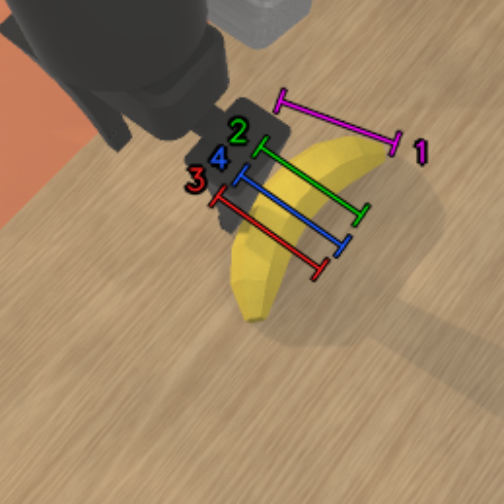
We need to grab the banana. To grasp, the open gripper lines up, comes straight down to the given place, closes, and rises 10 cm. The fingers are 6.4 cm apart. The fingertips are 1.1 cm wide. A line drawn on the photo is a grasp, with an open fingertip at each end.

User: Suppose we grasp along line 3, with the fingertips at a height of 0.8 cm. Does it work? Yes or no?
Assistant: Yes
